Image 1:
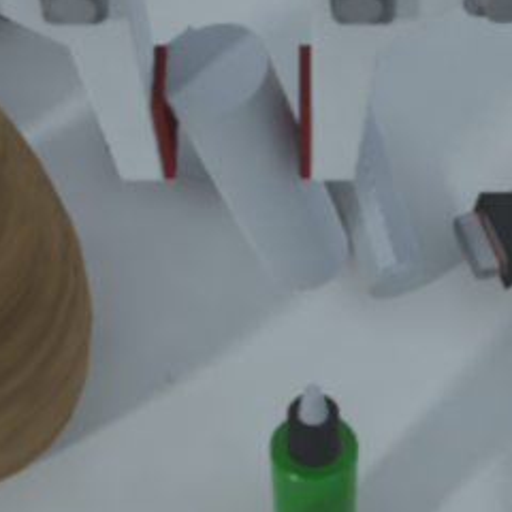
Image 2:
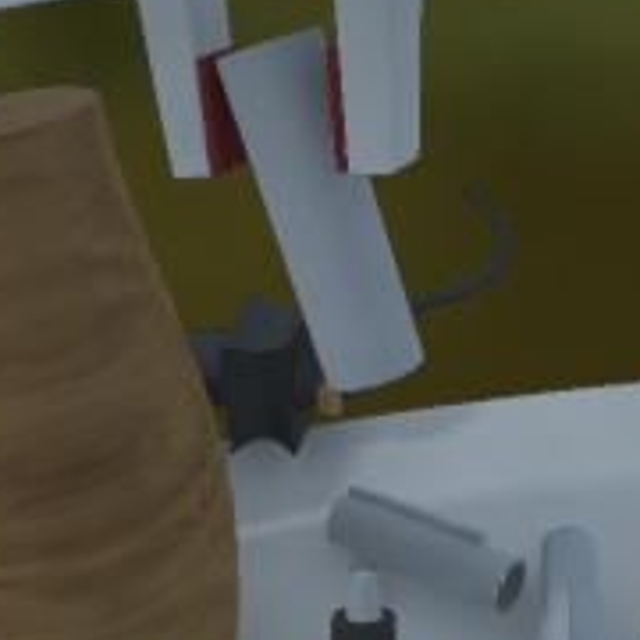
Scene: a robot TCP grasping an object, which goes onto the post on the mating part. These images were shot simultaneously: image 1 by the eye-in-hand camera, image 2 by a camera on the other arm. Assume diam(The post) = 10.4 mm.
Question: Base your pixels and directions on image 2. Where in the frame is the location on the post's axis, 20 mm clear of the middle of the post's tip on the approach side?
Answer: [365, 436]
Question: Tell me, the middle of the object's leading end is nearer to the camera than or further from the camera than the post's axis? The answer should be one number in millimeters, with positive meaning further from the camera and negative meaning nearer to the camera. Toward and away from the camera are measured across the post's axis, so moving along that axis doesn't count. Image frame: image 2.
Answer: 5.4
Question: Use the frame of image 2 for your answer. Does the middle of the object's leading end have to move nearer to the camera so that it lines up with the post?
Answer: yes
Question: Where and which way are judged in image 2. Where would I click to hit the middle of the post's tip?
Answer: [363, 574]
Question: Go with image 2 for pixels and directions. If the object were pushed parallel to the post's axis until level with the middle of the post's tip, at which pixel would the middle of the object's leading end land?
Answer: [373, 562]
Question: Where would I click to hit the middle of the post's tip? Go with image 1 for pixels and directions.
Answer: [312, 391]
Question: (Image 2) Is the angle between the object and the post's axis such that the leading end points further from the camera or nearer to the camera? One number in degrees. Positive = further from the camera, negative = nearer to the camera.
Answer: 10
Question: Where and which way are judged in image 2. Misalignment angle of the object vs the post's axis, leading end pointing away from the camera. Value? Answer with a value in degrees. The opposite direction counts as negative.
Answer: 10
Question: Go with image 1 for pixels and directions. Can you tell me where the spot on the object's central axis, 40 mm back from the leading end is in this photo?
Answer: [232, 107]
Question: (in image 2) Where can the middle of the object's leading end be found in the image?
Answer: [375, 370]
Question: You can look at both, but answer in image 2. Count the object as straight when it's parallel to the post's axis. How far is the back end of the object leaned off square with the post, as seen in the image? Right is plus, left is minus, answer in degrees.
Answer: -18°
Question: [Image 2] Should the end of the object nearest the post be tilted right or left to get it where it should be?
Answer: left
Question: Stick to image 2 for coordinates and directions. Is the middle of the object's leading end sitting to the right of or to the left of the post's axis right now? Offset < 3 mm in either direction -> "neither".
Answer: neither
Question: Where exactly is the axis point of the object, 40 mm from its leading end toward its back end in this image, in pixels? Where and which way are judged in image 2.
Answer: [286, 99]
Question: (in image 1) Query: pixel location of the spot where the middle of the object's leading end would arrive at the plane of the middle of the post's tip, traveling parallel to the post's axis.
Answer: [308, 366]
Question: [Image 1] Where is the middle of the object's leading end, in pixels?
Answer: [305, 252]
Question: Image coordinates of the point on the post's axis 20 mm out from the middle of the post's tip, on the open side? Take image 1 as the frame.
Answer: [311, 313]
